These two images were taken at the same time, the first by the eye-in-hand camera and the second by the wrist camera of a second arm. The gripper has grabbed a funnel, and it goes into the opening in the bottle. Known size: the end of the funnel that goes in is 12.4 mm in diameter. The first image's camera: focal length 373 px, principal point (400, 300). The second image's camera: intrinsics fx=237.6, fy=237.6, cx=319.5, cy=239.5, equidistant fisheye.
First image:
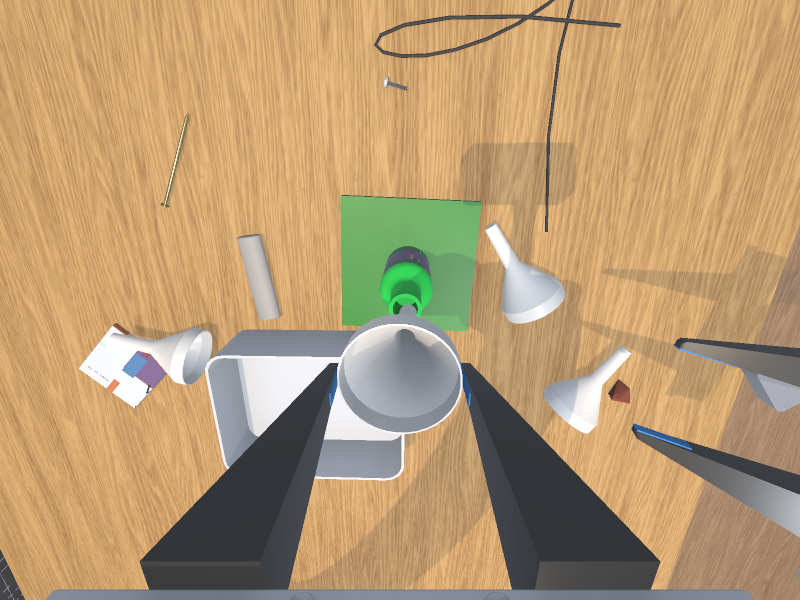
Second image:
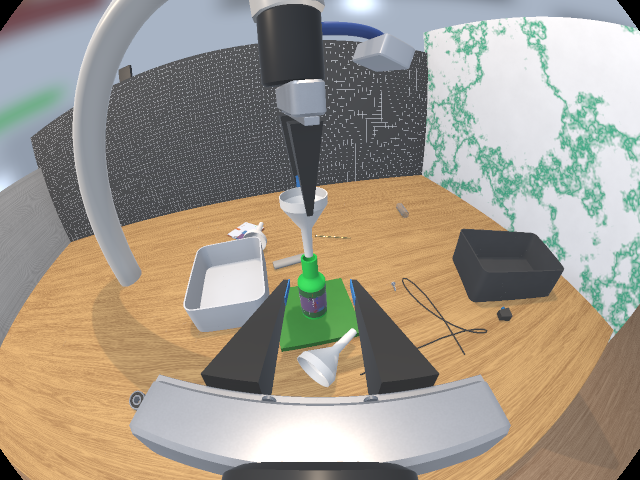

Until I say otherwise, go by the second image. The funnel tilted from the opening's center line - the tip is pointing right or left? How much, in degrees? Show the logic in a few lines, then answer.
Tip at (308, 255)
50 mm back along its center line: (305, 217)
If it were straight, that would be at (305, 218)
The difference has a component of 0.1 px right
At about 0.92 px/mm, that's 0.1 / 0.92 = 0.1 mm
Its rear end leans asin(0.1 / 50) = 0° that way
So: 0 deg
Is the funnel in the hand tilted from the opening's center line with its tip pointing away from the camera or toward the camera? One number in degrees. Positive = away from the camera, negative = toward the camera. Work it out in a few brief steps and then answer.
If it were straight, the funnel would be seen about 53° from end-on
It's seen about 55° from end-on
Its rear end leans 55 - 53 = 2° away from the camera, so its tip points toward the camera
So: -2
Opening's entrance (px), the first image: (405, 309)
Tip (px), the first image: (408, 312)
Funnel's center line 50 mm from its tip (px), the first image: (403, 350)
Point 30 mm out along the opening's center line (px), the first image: (404, 329)
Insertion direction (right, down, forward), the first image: [0.03, -0.34, 0.94]
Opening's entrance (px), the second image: (308, 257)
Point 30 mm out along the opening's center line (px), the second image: (306, 236)
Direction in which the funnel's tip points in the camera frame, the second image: [0.06, 0.85, 0.53]
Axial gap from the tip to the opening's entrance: 5.1 mm
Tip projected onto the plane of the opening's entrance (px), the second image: (309, 258)
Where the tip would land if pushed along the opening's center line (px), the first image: (408, 309)
